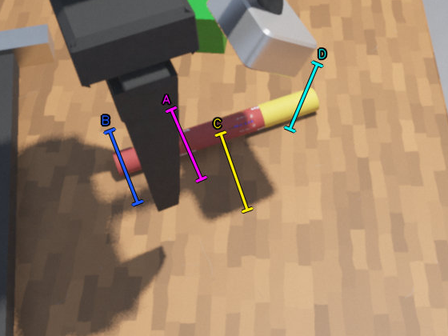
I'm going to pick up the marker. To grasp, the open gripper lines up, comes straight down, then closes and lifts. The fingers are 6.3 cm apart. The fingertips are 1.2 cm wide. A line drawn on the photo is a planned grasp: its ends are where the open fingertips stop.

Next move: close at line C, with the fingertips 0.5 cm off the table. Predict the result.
A finger hits the marker on the way in.
